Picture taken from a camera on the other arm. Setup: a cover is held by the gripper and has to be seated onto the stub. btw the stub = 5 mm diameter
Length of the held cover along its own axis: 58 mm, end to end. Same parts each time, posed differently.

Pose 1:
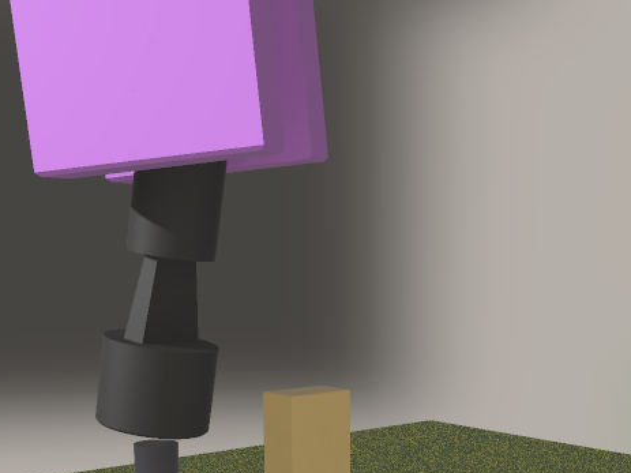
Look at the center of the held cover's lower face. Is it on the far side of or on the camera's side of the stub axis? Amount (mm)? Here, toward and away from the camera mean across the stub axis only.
Camera's side, 2 mm
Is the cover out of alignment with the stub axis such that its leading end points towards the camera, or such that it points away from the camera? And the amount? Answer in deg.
Away, 4 degrees
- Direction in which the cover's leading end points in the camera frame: [-0.15, 0.96, 0.25]

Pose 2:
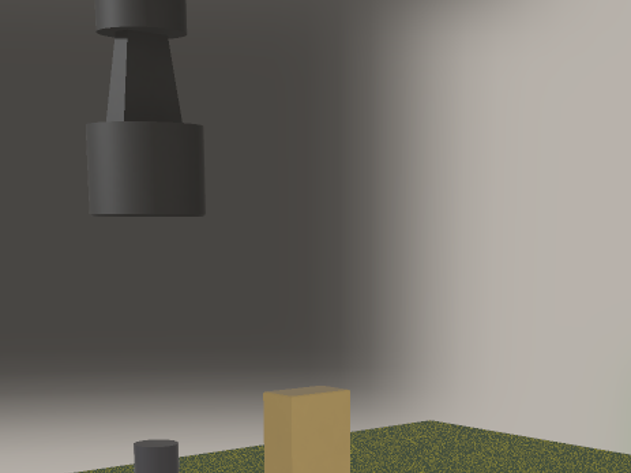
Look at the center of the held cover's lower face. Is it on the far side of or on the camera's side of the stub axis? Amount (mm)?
0 mm
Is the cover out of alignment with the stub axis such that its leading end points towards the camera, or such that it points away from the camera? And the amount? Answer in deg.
0 degrees
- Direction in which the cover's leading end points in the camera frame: [0.00, 0.98, 0.22]

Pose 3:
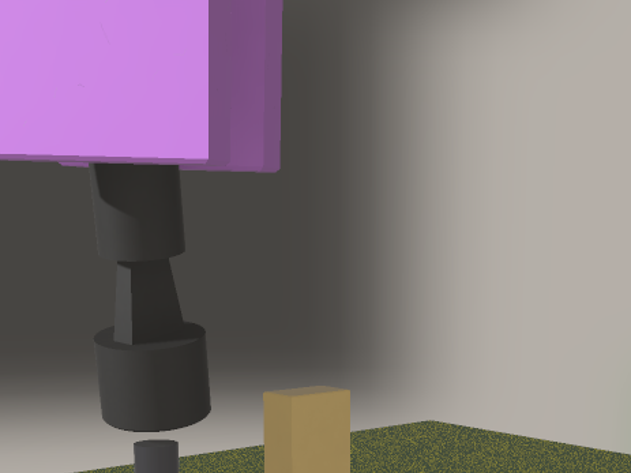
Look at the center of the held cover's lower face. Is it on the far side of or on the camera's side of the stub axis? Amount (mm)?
Far side, 4 mm
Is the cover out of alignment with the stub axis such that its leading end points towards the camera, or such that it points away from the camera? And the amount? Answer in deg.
Away, 10 degrees
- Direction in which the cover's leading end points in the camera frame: [0.02, 0.92, 0.40]

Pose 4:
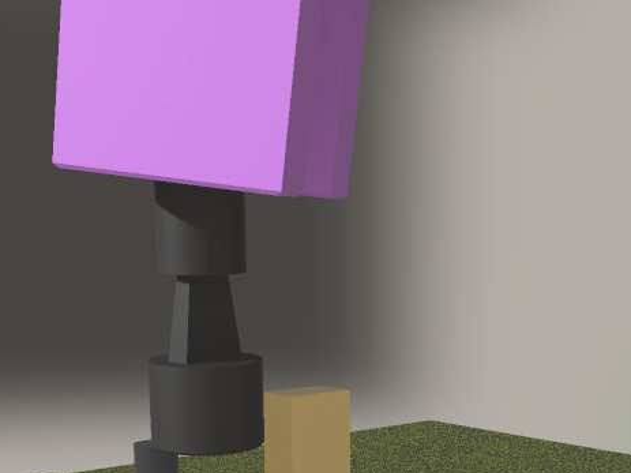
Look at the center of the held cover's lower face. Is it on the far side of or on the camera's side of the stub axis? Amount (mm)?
Camera's side, 3 mm
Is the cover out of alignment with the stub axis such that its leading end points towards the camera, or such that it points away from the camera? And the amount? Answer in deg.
Away, 2 degrees
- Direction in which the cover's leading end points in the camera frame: [0.00, 0.97, 0.25]

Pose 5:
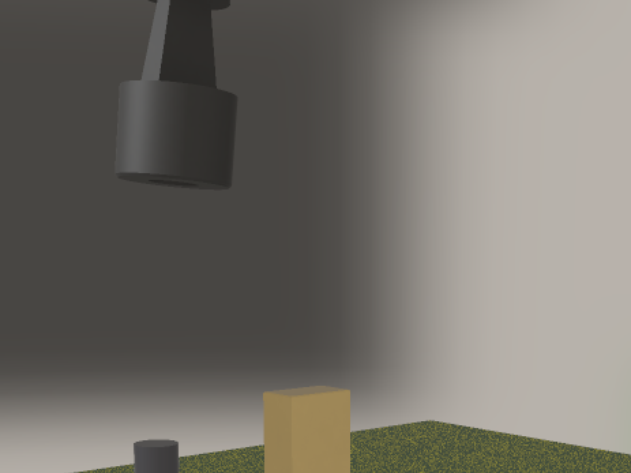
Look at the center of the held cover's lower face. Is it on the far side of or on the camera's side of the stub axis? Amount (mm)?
Camera's side, 1 mm
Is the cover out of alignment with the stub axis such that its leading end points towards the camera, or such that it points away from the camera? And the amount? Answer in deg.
Towards, 3 degrees
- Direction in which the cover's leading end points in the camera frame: [-0.09, 0.98, 0.15]

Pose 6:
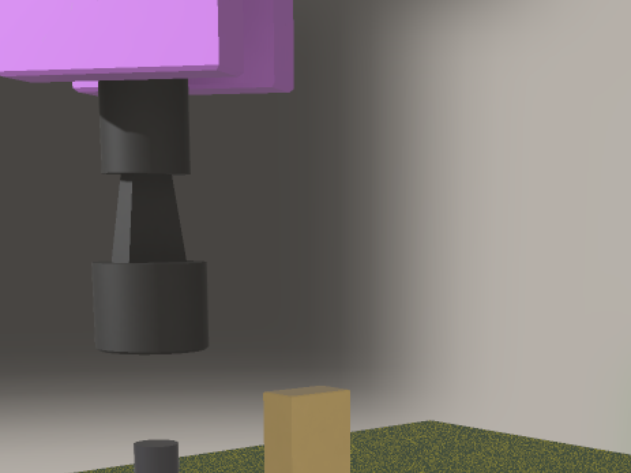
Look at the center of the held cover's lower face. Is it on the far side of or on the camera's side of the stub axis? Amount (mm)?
0 mm
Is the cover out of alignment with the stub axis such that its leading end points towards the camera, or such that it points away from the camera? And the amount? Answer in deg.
0 degrees
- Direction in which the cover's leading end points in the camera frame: [0.00, 0.98, 0.22]

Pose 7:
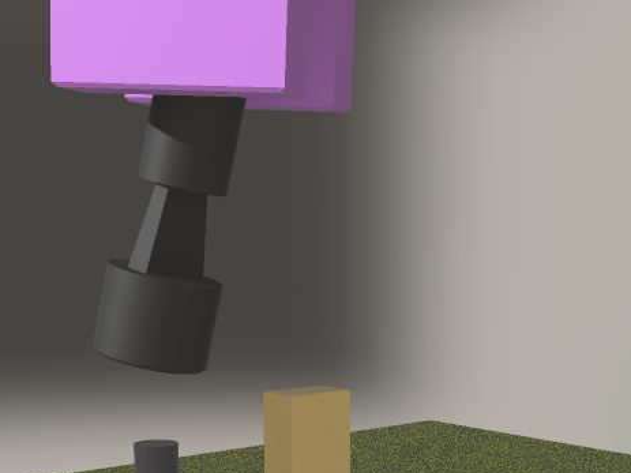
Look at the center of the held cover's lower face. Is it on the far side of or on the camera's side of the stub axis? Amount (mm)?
Camera's side, 2 mm
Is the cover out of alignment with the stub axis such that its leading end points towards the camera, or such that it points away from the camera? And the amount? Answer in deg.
Away, 5 degrees
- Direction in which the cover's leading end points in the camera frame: [-0.23, 0.94, 0.26]

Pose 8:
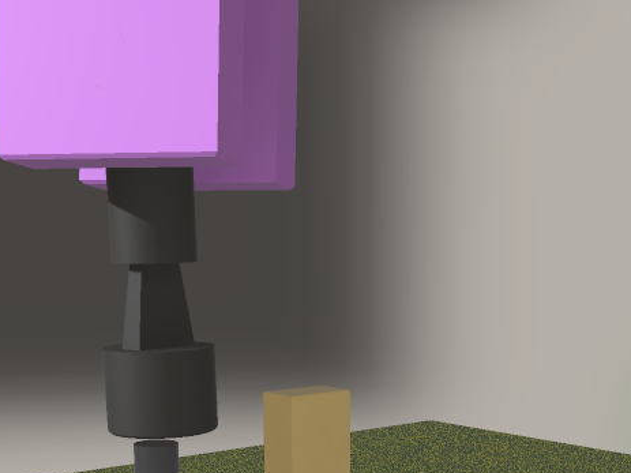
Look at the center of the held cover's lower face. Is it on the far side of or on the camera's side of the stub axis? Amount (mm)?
Far side, 2 mm
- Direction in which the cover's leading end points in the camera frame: [0.02, 0.98, 0.22]
